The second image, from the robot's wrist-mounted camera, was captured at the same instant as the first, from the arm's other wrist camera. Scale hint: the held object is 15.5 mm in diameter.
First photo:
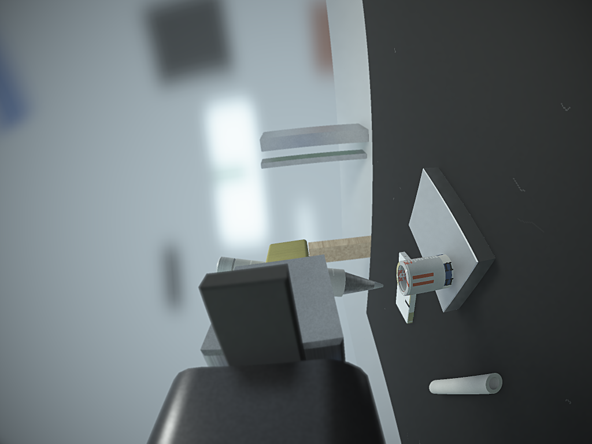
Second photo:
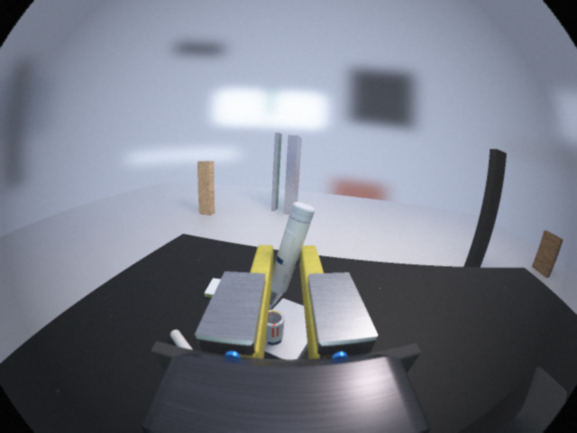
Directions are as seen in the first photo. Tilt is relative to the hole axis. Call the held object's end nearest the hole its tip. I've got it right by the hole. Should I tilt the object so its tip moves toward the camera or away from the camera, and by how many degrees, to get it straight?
Tip toward the camera, 7°

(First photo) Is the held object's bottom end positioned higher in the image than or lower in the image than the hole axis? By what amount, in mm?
2 mm lower

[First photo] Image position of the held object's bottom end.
[382, 285]

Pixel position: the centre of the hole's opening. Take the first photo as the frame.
[402, 278]

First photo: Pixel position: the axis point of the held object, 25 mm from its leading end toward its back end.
[341, 283]

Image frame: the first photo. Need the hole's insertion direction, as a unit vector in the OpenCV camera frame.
[0.99, -0.10, -0.03]

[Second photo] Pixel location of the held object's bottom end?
[270, 308]

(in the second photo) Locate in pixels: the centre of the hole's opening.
[272, 317]

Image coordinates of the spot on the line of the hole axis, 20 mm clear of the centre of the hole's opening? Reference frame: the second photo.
[273, 300]

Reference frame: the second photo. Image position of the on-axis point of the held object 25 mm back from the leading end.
[277, 286]

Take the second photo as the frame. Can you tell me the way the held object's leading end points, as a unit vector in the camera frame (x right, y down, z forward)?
[-0.28, 0.91, 0.29]

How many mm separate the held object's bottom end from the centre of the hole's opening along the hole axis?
12 mm

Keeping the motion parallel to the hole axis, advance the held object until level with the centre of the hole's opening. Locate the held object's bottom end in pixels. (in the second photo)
[270, 317]

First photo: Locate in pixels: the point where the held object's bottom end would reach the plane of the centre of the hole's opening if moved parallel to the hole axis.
[402, 282]

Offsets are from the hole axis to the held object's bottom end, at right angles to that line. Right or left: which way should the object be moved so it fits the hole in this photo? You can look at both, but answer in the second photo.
right

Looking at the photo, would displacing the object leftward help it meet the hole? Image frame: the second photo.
No
